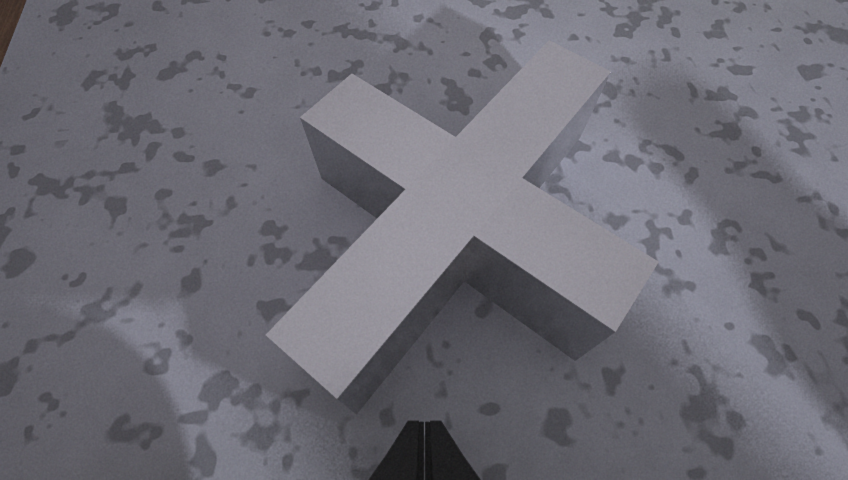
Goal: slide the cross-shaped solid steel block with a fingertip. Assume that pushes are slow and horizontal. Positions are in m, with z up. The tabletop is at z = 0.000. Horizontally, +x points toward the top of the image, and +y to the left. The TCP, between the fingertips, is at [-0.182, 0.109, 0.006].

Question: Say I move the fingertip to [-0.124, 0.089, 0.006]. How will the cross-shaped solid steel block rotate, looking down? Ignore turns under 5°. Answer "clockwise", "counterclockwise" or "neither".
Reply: counterclockwise

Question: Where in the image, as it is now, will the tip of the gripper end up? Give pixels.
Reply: [488, 244]

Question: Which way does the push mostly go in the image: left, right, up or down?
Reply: up
